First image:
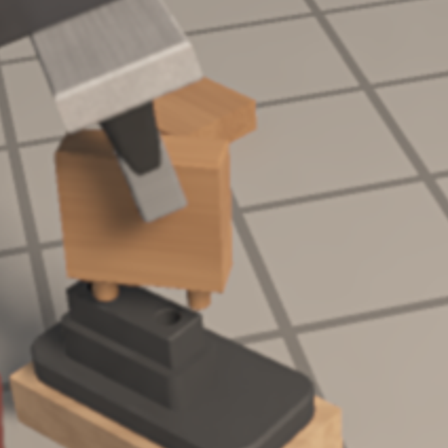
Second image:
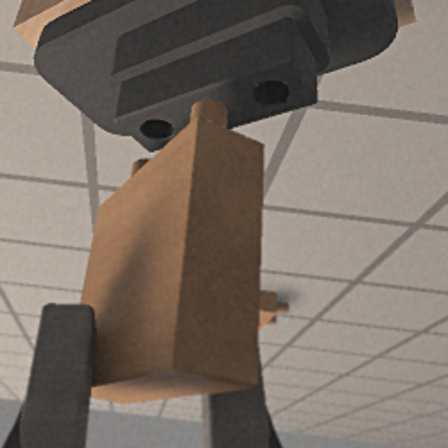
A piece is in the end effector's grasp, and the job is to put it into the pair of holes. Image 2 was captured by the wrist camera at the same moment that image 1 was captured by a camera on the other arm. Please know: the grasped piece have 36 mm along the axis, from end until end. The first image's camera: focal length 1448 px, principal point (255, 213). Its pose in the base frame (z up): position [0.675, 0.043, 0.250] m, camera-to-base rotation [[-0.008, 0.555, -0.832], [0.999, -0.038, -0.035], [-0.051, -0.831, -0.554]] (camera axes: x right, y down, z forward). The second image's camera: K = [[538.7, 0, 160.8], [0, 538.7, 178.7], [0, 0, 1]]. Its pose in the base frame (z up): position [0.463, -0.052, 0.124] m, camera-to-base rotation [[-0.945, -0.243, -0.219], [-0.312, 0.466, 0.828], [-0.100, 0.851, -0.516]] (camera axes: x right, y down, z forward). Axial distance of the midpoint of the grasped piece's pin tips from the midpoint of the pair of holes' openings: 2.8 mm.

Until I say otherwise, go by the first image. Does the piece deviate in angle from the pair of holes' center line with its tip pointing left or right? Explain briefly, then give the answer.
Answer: Tip at (152, 299)
10 mm back along its center line: (149, 259)
If it were straight, that would be at (147, 259)
The difference has a component of 1.8 px right
At about 5.13 px/mm, that's 1.8 / 5.13 = 0.4 mm
Its rear end leans asin(0.4 / 10) = 2° that way, so its tip points left
Final answer: Left

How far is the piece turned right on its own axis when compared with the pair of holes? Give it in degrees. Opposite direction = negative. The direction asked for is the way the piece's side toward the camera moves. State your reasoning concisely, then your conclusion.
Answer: Across its tip, its midline runs from (95, 294) to (210, 305)
Matched to the pair of holes, that would run from (109, 278) to (197, 322)
So it's rolled about 28° right
Final answer: 28

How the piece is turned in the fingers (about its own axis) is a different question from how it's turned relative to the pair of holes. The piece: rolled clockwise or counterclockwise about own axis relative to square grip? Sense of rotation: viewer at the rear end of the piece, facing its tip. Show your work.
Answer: Across its tip, its midline runs from (95, 294) to (210, 305)
Square in the fingers, that would run from (93, 310) to (209, 289)
So it's rolled about 26° clockwise
Final answer: Clockwise

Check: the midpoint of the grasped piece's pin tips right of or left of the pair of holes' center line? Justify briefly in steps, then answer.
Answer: Tip at (152, 299), pair of holes at (132, 300)
Gap along the axis ≈ 2.8 mm
Pushed straight in, it lands at (153, 311)
Its miss has a component of 19.6 px right
Scale that way ≈ 4.98 px/mm
Offset = 19.6 / 4.98 = 3.9 mm
Final answer: Right

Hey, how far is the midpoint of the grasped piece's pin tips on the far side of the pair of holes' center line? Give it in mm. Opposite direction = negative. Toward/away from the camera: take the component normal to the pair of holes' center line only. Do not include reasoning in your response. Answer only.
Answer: -4.3
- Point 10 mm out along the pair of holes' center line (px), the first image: (127, 260)
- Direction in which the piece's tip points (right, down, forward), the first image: [0.01, 0.83, 0.56]
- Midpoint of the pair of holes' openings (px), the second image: (210, 113)
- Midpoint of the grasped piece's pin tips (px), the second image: (175, 138)
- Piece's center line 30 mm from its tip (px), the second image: (149, 339)
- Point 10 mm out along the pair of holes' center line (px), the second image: (206, 170)
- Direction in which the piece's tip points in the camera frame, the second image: [0.12, -0.87, 0.49]
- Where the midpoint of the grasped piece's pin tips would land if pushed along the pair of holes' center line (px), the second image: (177, 123)

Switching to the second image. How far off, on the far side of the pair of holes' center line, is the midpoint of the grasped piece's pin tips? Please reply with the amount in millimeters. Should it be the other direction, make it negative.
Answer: 3.1

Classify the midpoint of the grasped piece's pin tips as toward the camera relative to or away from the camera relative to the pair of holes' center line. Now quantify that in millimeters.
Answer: Away, 3.1 mm
